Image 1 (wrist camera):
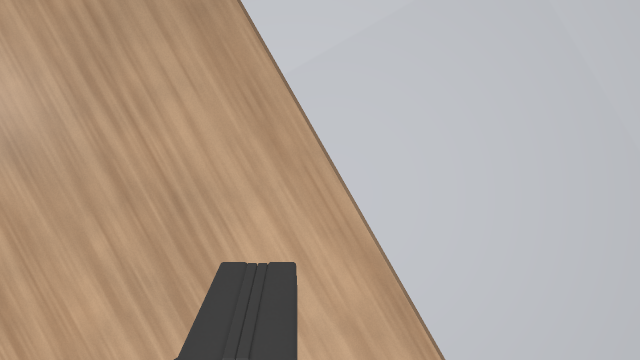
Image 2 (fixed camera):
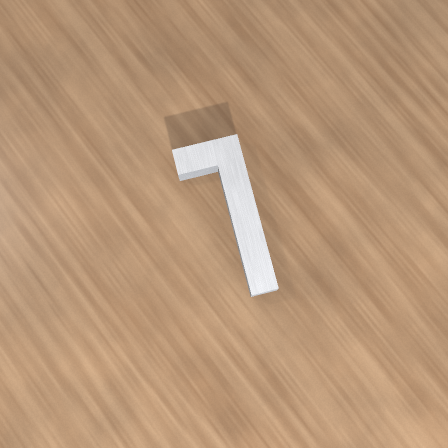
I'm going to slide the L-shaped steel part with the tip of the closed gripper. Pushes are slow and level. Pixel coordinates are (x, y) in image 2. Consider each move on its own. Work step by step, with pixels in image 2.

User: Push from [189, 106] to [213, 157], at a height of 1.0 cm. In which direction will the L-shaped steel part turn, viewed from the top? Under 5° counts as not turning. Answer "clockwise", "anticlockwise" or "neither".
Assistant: Center of mass: [233, 203]
Looking along the push, its line passes 0.1 cm left of the center of mass.
That leaves almost no lever to turn it.
Answer: neither

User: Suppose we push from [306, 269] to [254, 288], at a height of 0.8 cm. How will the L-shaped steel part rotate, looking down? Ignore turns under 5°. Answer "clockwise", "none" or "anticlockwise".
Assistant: Center of mass: [233, 203]
Looking along the push, its line passes 5.5 cm left of the center of mass.
Pushing on the left turns it clockwise.
Answer: clockwise

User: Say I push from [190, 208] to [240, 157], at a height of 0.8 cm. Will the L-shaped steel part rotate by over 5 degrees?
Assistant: Center of mass: [233, 203]
Looking along the push, its line passes 1.8 cm left of the center of mass.
Pushing on the left turns it clockwise.
Answer: Yes

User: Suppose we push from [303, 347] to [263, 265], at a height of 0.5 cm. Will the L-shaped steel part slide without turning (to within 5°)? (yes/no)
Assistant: Center of mass: [233, 203]
The line of the push goes through the center of mass.
That leaves almost no lever to turn it.
Answer: yes

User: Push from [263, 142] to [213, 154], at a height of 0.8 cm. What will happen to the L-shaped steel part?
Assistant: Center of mass: [233, 203]
Looking along the push, its line passes 3.5 cm right of the center of mass.
Pushing on the right turns it counterclockwise.
Answer: It slides, and turns counterclockwise by about 25° (seen from above).

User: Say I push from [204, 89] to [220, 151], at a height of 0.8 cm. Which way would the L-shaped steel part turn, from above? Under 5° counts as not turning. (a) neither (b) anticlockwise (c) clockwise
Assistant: Center of mass: [233, 203]
The line of the push goes through the center of mass.
That leaves almost no lever to turn it.
Answer: a

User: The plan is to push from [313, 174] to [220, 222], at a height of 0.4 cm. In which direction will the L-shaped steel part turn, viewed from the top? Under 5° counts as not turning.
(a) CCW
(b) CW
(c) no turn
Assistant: Center of mass: [233, 203]
Looking along the push, its line passes 0.6 cm left of the center of mass.
Pushing on the left turns it clockwise.
Answer: b

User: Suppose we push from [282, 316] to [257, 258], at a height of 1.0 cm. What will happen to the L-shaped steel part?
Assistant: Center of mass: [233, 203]
The line of the push goes through the center of mass.
That leaves almost no lever to turn it.
Answer: It slides along with almost no turn.
